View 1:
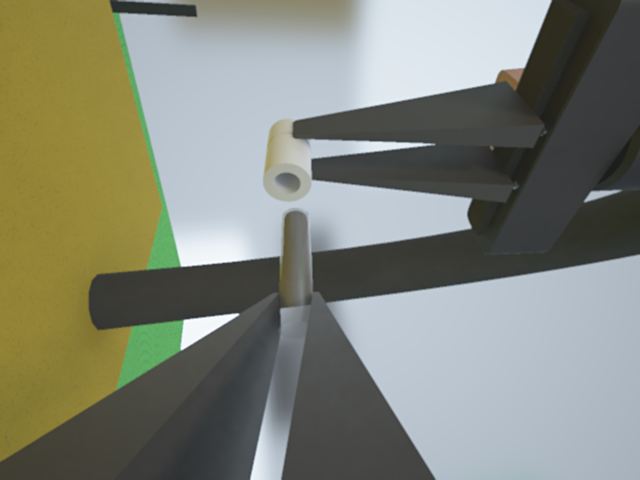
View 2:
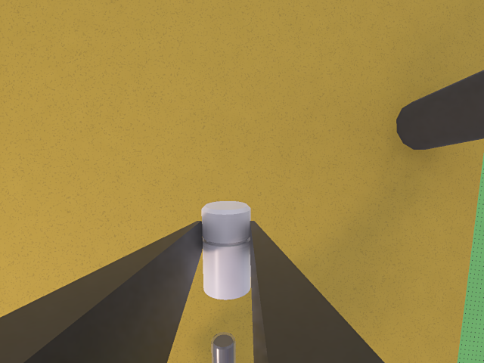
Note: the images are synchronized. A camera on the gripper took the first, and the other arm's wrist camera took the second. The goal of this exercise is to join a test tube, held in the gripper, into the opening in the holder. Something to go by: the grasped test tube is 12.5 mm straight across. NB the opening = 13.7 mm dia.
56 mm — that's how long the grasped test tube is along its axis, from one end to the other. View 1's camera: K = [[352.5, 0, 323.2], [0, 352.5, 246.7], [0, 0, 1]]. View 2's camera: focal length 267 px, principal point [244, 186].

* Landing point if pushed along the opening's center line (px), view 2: [222, 291]
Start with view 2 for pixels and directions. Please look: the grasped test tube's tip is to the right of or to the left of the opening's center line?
Left
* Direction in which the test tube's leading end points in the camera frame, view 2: [0.00, -0.99, -0.13]
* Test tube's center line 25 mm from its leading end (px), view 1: [296, 260]
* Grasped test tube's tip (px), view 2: [223, 339]
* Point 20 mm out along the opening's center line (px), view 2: [227, 321]
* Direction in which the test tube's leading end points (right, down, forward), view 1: [-0.05, -0.75, 0.66]
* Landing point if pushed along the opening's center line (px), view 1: [296, 179]
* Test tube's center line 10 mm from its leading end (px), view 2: [223, 356]
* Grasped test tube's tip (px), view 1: [295, 217]
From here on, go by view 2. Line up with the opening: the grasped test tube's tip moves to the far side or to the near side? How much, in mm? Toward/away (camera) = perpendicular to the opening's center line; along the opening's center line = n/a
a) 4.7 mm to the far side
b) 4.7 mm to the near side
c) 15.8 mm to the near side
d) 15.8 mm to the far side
a
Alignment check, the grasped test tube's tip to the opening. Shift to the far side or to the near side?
Far side
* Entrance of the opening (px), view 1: [287, 183]
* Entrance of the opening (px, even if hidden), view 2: [227, 286]
